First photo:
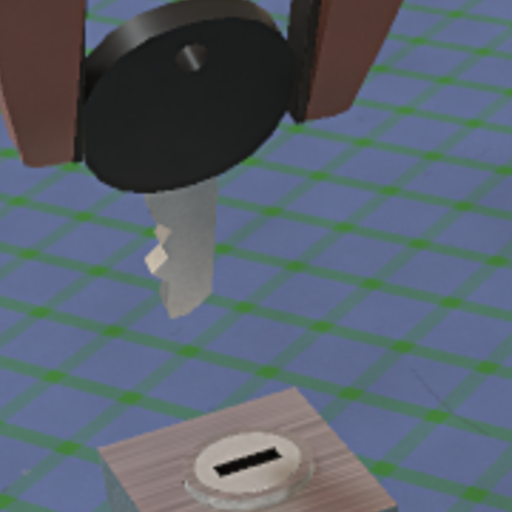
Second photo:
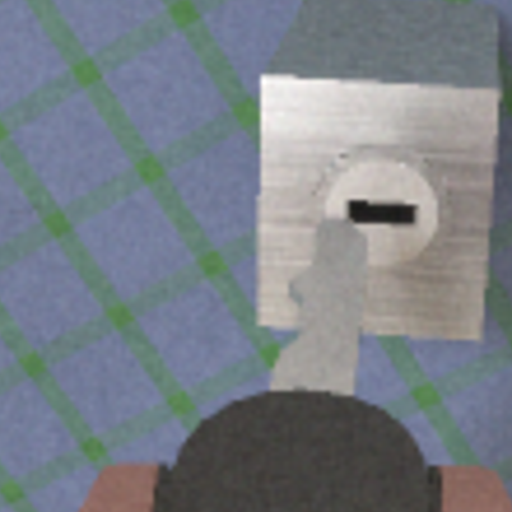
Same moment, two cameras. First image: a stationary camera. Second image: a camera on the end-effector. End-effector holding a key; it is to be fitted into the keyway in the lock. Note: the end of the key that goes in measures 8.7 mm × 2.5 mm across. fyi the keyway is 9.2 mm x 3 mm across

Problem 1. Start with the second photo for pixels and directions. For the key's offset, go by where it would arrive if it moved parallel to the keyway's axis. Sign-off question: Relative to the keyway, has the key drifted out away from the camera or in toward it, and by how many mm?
In toward the camera, 5.3 mm
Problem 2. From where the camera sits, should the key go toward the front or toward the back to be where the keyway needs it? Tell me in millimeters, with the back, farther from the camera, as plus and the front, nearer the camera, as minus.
+5.3 mm
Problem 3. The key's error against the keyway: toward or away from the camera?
Toward
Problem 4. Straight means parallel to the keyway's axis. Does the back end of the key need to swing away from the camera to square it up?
No
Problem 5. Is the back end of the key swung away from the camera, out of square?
Yes
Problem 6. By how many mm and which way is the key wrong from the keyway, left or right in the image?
5.5 mm left
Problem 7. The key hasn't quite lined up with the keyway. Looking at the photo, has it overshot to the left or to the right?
It has overshot to the left.
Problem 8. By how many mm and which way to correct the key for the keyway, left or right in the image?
5.5 mm right
